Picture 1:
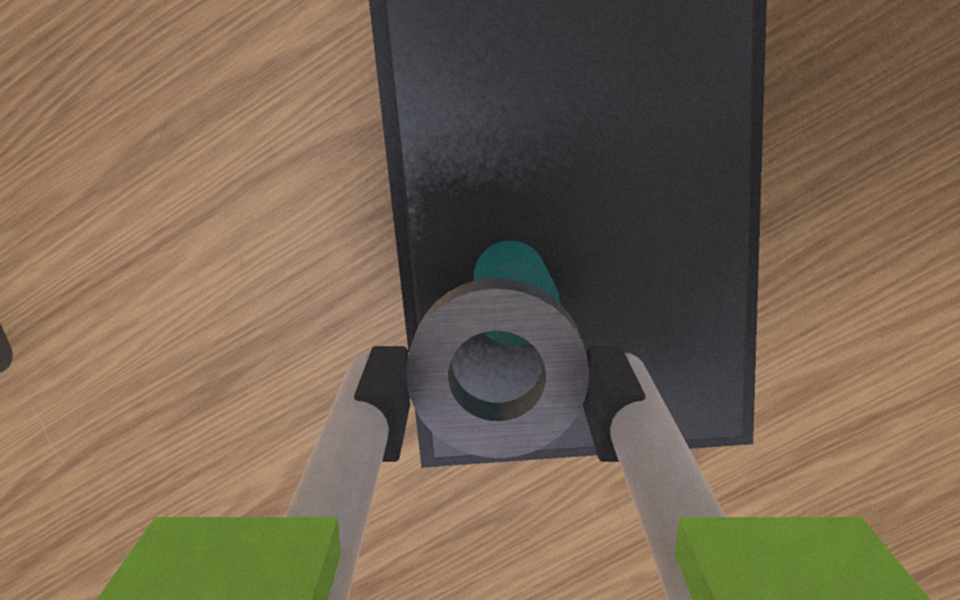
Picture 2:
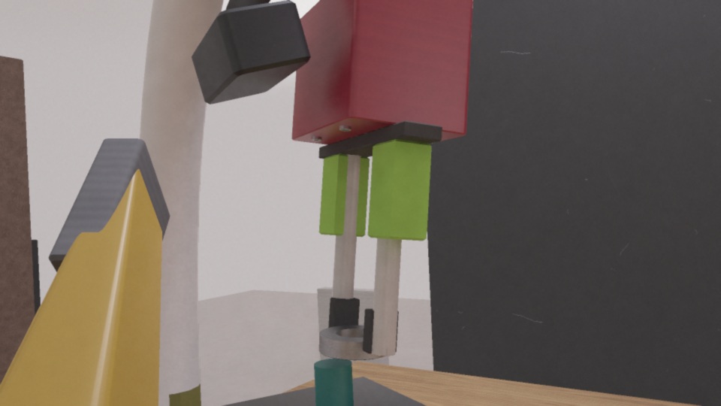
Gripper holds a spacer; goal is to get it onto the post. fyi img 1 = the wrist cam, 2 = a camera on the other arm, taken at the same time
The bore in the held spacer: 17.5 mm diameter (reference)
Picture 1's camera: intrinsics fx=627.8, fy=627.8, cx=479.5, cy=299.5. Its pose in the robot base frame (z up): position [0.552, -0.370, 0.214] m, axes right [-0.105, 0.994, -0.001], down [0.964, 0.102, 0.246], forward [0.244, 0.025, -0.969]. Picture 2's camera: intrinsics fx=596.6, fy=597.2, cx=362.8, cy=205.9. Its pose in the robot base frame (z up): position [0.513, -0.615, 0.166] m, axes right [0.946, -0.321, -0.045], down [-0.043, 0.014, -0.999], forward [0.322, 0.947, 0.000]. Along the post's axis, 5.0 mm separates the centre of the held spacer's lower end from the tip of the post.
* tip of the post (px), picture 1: (516, 304)
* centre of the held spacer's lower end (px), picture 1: (497, 360)
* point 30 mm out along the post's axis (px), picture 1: (527, 356)
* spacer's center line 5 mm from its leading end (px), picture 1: (497, 370)
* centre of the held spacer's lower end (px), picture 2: (355, 350)
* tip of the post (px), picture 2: (332, 363)
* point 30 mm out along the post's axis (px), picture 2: (329, 295)
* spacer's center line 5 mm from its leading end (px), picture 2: (355, 339)
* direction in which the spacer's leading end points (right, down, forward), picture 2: [-0.01, 1.00, 0.02]
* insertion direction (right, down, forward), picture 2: [0.05, 1.00, 0.00]
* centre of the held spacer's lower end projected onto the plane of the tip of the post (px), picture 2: (356, 361)
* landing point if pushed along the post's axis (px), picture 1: (496, 351)

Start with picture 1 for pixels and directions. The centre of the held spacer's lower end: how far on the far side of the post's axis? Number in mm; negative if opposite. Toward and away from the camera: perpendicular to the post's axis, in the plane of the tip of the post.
9.0

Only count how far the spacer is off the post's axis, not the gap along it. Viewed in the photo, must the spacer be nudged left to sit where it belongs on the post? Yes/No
No

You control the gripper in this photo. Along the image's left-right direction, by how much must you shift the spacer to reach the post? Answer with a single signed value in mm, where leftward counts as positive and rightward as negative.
-5.0 mm

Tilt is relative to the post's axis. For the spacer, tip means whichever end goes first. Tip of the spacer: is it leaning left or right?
Right.

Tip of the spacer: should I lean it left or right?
Left.

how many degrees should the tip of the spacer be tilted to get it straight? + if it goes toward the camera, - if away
-2°

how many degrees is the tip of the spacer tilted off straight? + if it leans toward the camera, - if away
+2°
